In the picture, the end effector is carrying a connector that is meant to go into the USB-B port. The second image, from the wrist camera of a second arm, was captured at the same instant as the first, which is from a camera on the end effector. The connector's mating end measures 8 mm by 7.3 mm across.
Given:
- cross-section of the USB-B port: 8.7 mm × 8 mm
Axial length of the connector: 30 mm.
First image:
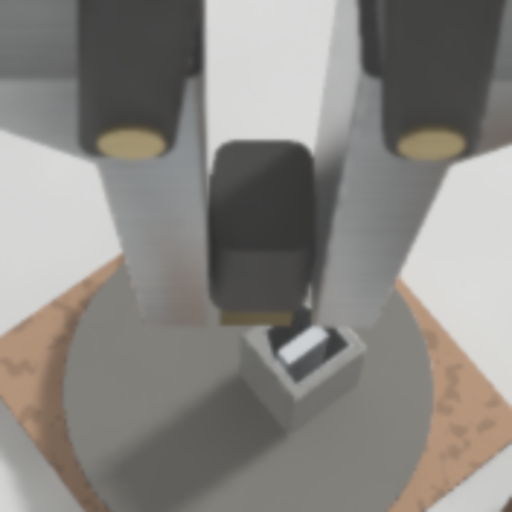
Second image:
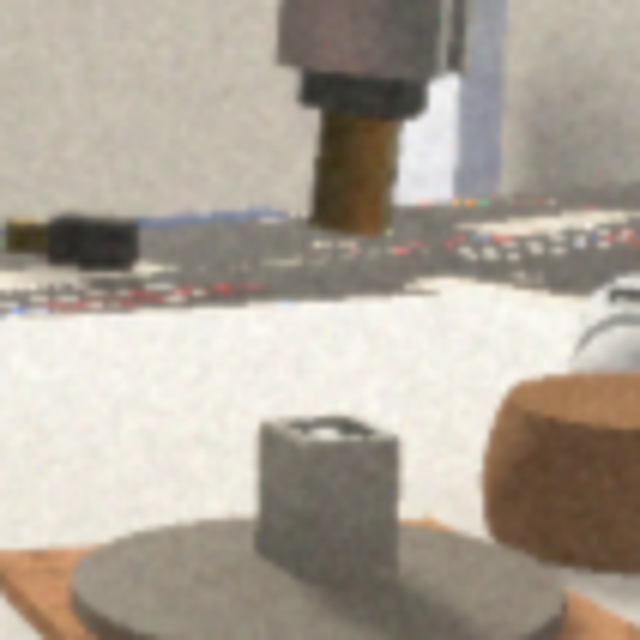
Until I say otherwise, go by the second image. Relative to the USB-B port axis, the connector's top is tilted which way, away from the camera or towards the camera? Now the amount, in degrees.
0°
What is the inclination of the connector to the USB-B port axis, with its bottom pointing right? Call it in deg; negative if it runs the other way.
-4
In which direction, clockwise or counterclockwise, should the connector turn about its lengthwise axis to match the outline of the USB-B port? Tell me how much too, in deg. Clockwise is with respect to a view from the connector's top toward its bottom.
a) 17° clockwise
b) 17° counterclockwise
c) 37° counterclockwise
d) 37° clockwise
c
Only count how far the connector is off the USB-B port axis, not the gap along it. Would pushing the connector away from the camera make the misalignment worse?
No
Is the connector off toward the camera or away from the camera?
toward the camera
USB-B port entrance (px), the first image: [303, 341]
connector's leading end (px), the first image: [254, 294]
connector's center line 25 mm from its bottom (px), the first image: [262, 213]
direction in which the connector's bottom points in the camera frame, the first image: [0.00, 0.33, 0.94]
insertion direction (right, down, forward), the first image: [0.01, 0.39, 0.92]
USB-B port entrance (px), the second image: [329, 427]
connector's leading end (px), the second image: [349, 229]
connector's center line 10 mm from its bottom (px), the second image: [359, 131]
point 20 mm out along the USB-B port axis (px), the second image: [336, 241]
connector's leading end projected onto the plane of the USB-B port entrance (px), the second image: [341, 443]
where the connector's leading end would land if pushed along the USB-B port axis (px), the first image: [251, 361]
